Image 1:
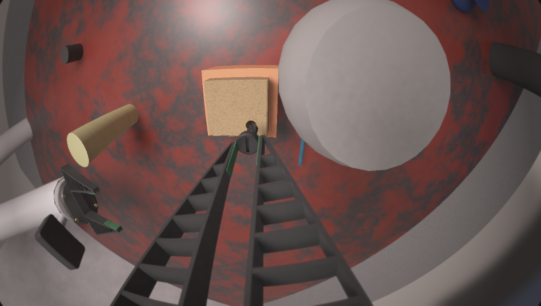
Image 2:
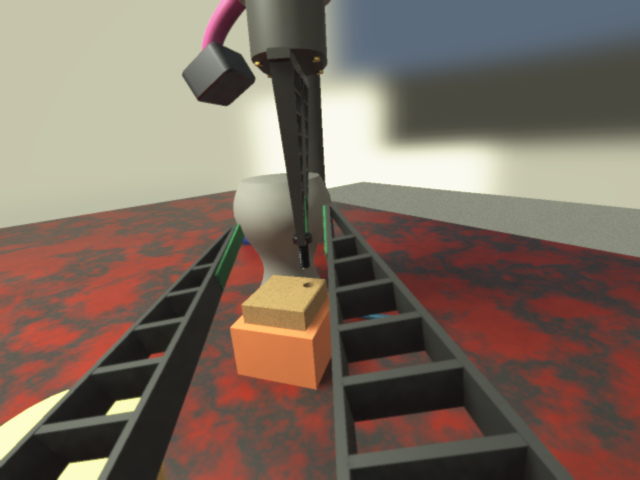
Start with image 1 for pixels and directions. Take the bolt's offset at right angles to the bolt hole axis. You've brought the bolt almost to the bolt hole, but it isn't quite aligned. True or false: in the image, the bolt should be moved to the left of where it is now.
True

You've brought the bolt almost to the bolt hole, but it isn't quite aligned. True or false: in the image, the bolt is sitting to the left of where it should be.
False

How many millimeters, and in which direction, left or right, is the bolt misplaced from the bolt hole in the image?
2 mm, right

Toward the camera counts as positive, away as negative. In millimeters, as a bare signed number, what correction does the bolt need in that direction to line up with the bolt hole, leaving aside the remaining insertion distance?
-4

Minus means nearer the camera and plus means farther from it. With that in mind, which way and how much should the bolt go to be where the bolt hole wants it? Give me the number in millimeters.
+4 mm
